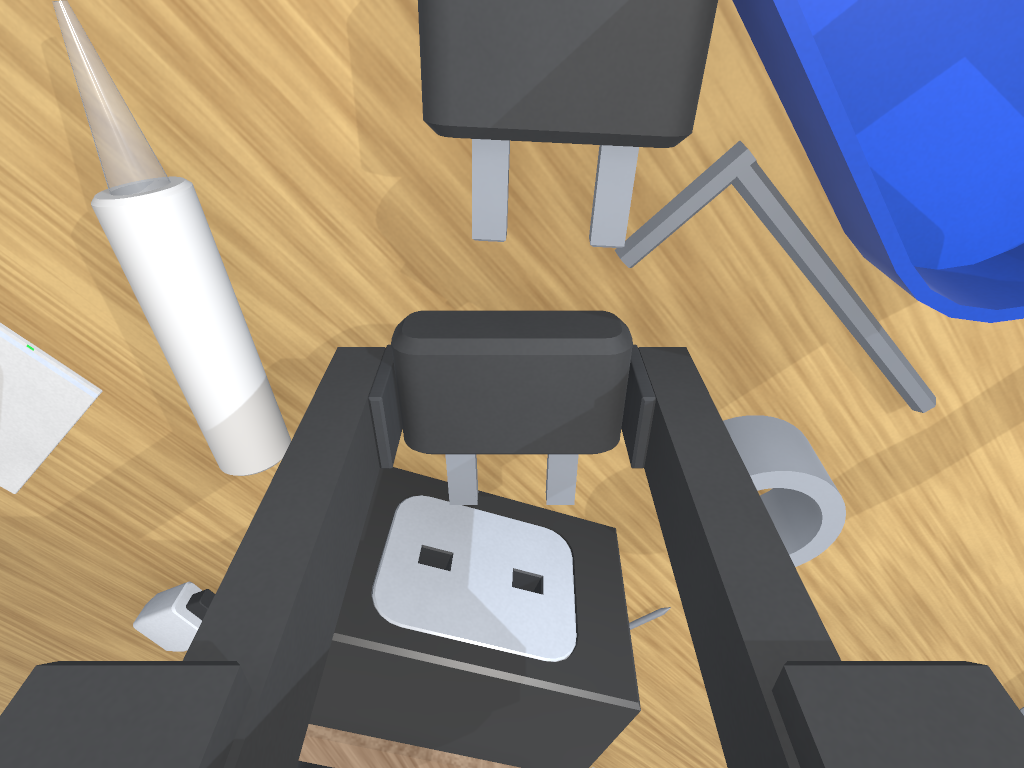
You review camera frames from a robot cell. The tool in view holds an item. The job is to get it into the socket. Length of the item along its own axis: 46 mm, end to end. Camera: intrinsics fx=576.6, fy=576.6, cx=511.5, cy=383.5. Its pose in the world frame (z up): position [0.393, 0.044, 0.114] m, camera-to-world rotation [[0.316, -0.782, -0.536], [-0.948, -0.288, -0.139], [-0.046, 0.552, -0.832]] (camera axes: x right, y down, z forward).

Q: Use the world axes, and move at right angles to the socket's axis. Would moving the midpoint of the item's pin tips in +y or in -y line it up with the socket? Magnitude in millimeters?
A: +y, 2.0 mm
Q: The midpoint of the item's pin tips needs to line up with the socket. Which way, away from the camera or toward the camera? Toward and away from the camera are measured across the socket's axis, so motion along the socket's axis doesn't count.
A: Toward
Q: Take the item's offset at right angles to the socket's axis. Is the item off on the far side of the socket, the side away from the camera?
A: Yes
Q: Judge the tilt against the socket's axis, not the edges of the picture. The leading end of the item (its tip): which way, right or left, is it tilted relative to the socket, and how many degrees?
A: Right, 18°
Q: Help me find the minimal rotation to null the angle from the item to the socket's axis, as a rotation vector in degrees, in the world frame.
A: [0, 1, -18]
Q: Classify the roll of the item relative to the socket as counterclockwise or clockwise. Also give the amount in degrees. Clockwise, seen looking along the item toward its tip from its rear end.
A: Counterclockwise, 3 degrees
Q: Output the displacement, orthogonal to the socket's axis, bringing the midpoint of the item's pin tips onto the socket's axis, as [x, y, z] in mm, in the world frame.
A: [0.0, 2.0, 9.9]
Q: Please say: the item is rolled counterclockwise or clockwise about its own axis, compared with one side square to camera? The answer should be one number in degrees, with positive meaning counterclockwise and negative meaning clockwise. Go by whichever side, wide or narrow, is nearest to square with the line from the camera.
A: 0
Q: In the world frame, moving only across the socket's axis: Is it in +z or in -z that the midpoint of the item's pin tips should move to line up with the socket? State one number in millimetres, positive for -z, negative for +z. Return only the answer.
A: -9.9
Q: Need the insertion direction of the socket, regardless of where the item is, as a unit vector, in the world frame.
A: [-1.00, 0.00, 0.00]
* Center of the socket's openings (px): [482, 569]
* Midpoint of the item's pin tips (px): [511, 499]
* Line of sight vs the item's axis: 45 degrees
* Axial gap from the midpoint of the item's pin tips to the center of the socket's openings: 13.8 mm
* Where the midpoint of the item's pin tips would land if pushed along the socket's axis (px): [494, 538]
